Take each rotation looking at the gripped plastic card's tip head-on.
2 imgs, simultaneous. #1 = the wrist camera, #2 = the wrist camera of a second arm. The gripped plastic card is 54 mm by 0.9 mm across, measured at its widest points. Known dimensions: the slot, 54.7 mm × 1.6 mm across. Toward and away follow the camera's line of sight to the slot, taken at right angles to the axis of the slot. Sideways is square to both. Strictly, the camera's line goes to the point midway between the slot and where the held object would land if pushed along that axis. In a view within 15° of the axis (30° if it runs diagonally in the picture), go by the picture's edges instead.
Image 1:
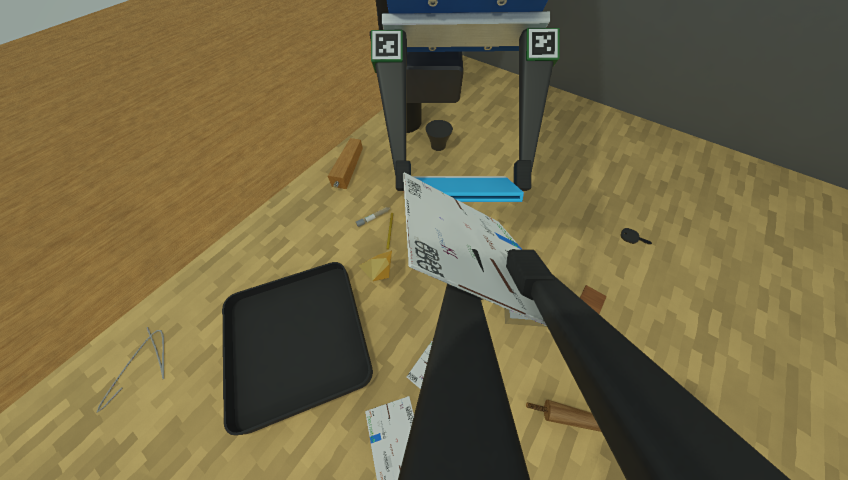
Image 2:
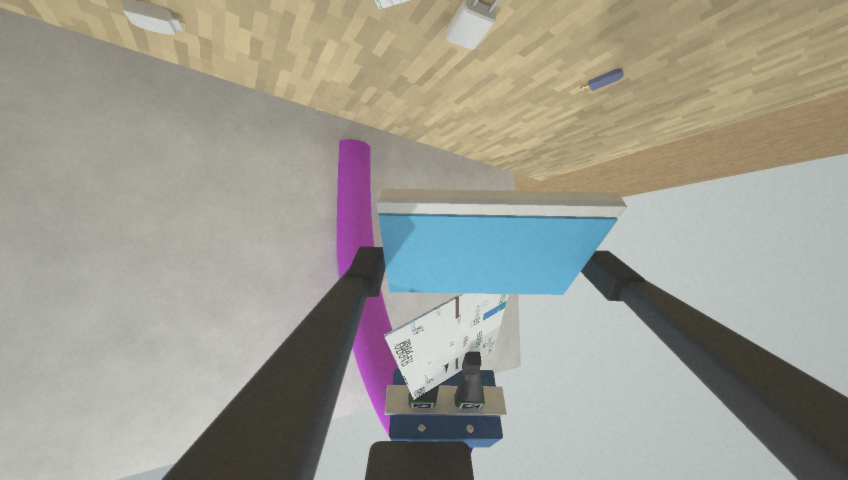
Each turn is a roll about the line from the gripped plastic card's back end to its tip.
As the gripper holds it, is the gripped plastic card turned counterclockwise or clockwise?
Counterclockwise
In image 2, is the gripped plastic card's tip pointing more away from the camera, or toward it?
Toward
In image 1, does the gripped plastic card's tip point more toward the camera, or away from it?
Away
